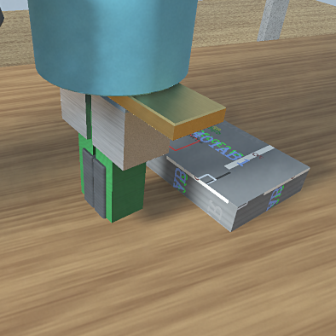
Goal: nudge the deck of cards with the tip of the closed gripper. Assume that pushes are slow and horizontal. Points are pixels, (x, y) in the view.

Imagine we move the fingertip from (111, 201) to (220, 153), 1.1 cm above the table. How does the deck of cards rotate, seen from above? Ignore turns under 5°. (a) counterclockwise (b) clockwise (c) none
c
